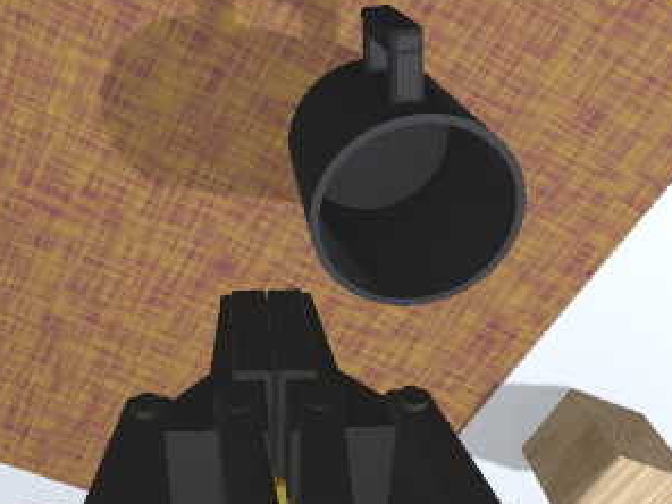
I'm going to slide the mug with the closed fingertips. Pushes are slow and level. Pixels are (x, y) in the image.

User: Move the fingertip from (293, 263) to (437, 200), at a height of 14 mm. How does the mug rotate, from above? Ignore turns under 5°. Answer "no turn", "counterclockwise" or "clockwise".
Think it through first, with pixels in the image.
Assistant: In the image, it goes mostly right.
The center of mass is at (386, 154). Projected to the push's height, it's at (375, 137).
The push's line passes below the center of mass.
Pushing right, below the center of mass, turns it counterclockwise.
Answer: counterclockwise
